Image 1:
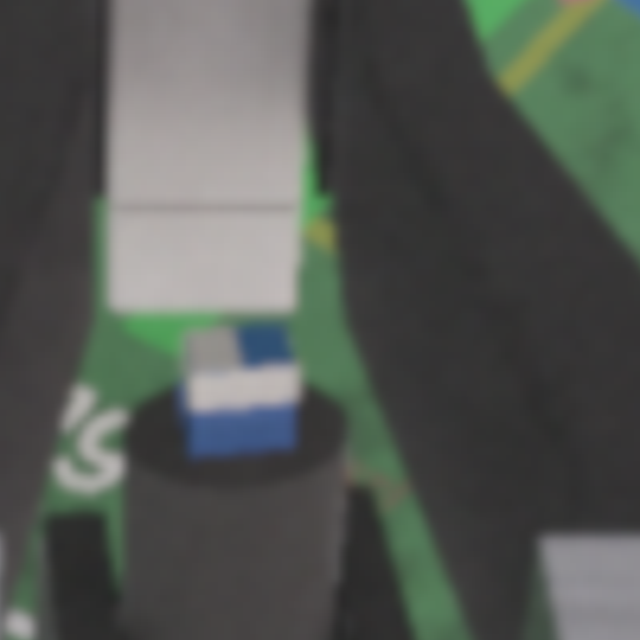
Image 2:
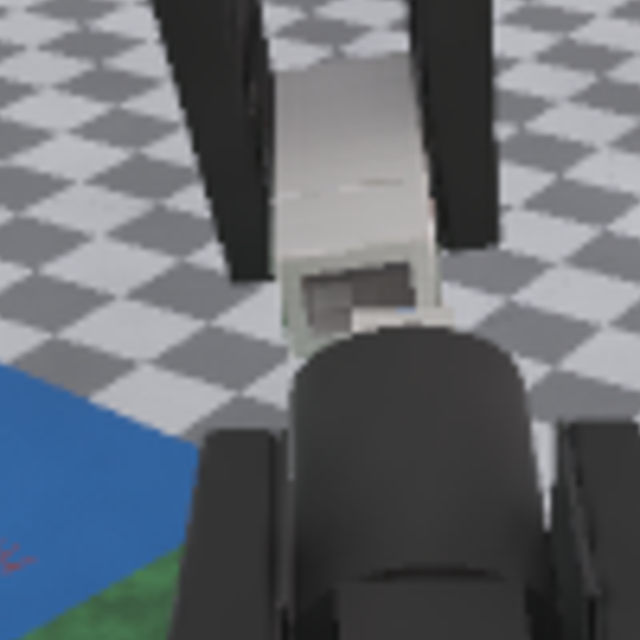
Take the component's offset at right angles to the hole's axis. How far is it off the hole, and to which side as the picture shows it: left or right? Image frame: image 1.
3.0 mm to the right
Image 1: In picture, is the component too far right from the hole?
Yes
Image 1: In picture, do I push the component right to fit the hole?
No
